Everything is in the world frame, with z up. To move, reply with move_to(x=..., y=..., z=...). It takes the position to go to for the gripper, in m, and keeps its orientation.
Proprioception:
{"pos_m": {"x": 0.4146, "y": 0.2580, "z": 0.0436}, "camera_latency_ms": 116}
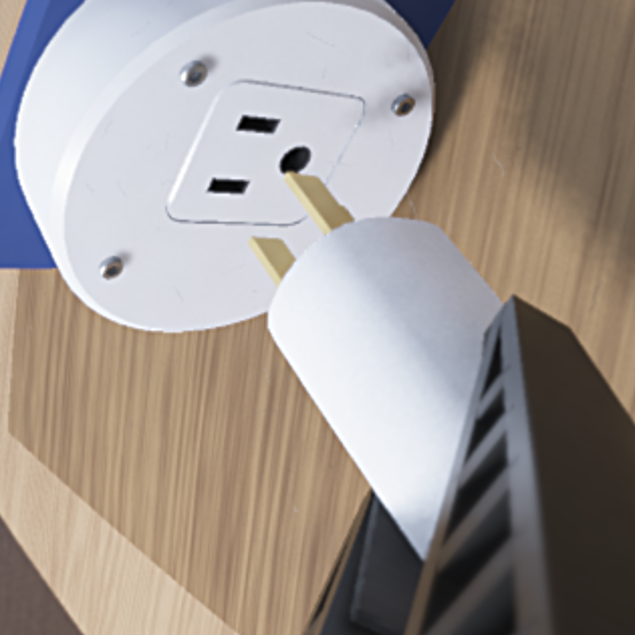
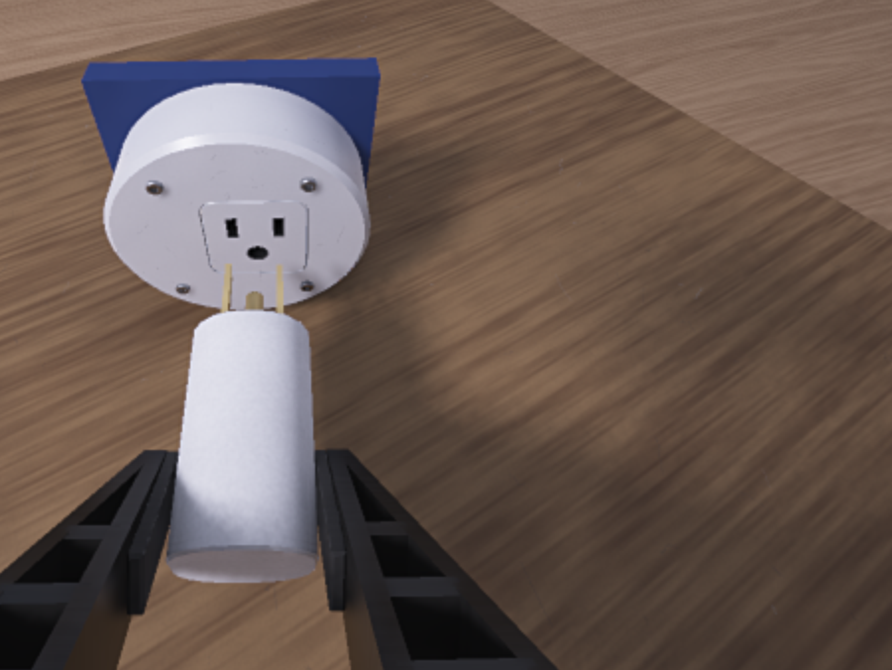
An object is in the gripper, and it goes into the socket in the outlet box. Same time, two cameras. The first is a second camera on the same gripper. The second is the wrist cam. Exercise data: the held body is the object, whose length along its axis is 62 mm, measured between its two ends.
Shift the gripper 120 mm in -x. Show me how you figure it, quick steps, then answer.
Now at {"x": 0.4146, "y": 0.2580, "z": 0.0436}
Move by {"x": -0.1200, "y": 0.0000, "z": 0.0000}
x: 0.4146 - 0.1200 = 0.2946
y: 0.2580 + 0.0000 = 0.2580
z: 0.0436 + 0.0000 = 0.0436
=> move_to(x=0.2946, y=0.2580, z=0.0436)
